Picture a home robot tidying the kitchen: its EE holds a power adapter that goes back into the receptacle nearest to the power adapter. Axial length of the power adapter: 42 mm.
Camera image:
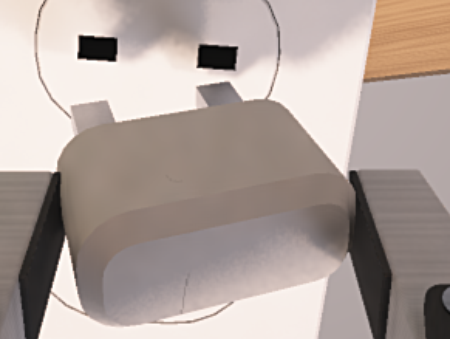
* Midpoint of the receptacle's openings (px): [157, 53]
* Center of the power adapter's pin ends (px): [151, 101]
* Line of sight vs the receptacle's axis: 26°
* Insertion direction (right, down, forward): [0.00, -0.33, 0.94]
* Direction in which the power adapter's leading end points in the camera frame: [-0.30, -0.32, 0.90]
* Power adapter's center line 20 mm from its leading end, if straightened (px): [142, 168]
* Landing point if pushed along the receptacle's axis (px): [154, 79]
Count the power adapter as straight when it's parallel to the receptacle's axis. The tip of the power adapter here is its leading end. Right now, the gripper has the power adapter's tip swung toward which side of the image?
Left
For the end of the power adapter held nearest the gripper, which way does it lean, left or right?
right
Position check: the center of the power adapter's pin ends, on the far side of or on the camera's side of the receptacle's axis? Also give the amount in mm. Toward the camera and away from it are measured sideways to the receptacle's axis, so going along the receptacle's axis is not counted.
Far side, 5.5 mm
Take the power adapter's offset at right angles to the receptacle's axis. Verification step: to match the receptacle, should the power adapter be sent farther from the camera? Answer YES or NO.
NO
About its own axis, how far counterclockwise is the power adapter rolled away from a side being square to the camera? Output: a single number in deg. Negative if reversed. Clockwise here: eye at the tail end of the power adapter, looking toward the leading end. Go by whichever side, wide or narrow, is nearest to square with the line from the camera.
-21
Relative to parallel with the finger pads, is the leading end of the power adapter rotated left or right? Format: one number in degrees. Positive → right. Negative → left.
-18
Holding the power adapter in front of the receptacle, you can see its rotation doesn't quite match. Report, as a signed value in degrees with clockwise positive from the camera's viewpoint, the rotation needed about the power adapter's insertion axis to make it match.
+5 degrees
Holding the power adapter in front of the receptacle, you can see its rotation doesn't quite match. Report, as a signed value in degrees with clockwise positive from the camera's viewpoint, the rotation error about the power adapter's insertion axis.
-5 degrees
